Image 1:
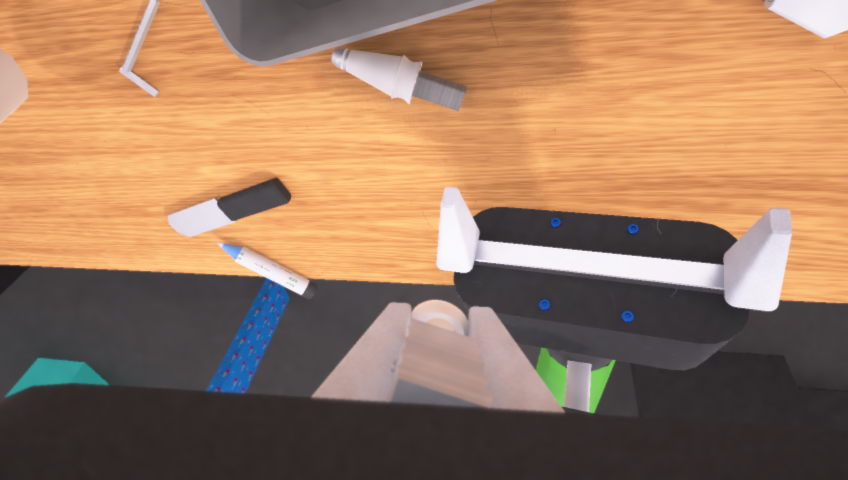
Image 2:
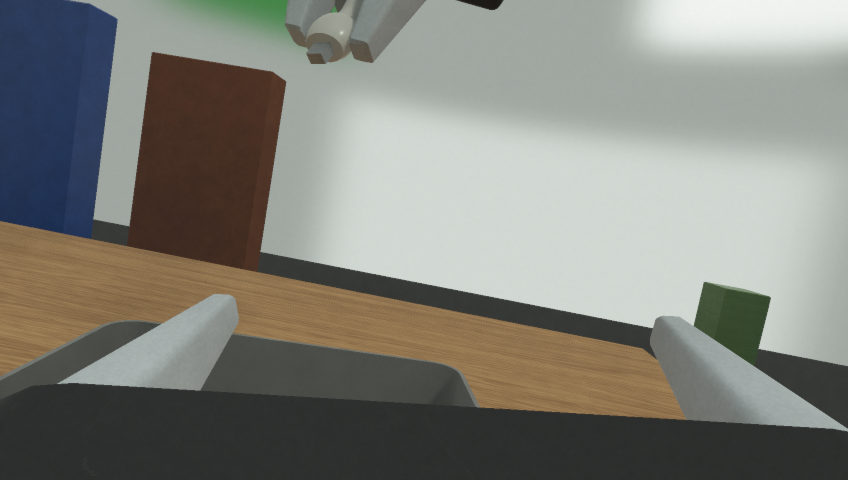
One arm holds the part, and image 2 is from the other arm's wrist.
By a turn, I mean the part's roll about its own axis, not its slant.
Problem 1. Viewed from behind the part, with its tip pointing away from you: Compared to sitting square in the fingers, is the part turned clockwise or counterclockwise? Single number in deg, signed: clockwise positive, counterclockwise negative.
16
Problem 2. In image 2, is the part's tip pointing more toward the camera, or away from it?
Toward
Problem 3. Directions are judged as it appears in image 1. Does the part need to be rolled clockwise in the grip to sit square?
No
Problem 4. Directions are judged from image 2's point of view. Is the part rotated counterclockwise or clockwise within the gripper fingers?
Counterclockwise
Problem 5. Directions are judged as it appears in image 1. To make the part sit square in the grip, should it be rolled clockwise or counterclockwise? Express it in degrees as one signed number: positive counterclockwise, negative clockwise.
16
